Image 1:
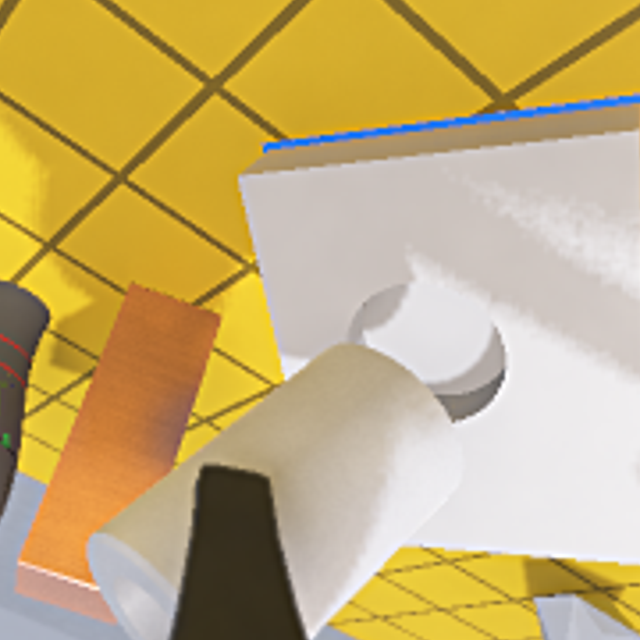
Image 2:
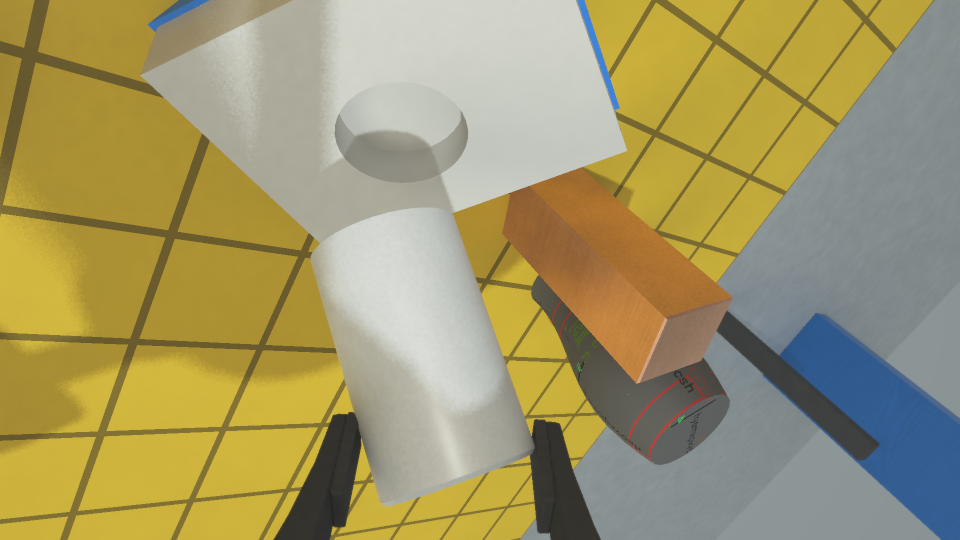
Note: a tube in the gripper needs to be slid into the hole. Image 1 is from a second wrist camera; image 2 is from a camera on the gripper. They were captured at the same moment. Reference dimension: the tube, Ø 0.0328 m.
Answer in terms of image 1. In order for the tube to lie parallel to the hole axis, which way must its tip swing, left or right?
left

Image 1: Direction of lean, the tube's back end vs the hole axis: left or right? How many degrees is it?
18° left

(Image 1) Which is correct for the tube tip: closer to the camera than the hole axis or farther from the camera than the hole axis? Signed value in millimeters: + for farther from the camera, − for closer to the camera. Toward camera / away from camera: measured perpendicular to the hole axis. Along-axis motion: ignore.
-4.3

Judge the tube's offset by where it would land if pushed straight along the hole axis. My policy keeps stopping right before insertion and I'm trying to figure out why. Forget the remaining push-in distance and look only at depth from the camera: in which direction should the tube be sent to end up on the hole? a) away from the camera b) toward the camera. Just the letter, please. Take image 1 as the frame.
a

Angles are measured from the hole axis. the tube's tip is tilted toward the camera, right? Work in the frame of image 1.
yes

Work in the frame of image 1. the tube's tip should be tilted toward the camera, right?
no
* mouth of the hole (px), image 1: [423, 356]
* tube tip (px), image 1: [383, 424]
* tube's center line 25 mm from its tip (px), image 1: [286, 511]
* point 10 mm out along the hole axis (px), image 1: [412, 380]
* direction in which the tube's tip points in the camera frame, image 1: [0.70, -0.52, 0.50]
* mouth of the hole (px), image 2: [402, 136]
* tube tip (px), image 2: [384, 241]
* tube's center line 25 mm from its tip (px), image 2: [418, 348]
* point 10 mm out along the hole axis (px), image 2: [402, 164]
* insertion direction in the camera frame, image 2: [-0.09, -0.80, 0.59]
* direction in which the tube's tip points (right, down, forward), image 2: [-0.33, -0.91, 0.25]
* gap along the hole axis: 32.7 mm
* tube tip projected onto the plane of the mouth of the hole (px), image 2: [384, 140]
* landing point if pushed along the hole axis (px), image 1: [425, 337]
